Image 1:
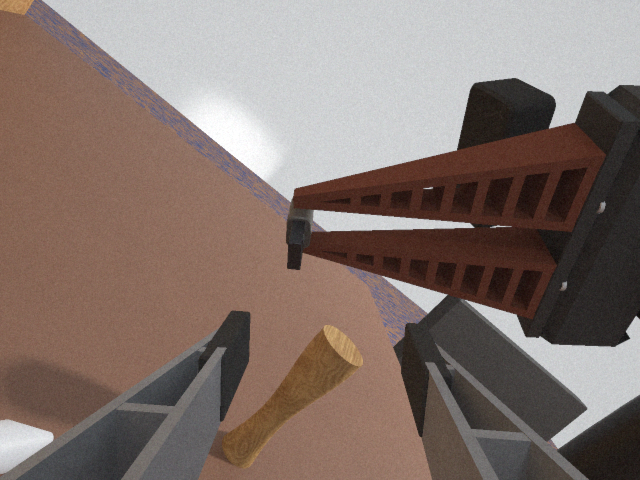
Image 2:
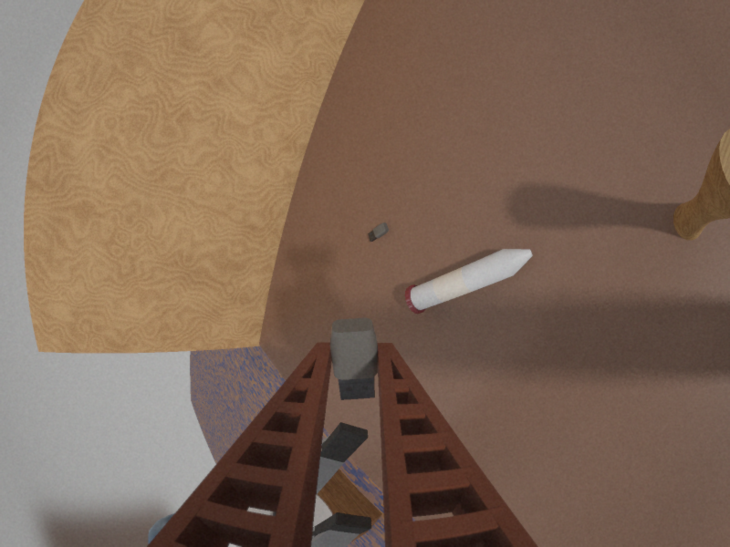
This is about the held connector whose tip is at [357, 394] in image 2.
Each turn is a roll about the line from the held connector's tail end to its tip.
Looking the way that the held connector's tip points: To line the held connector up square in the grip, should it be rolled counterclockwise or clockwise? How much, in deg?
Clockwise, 4°
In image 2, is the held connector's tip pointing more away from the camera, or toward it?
Away
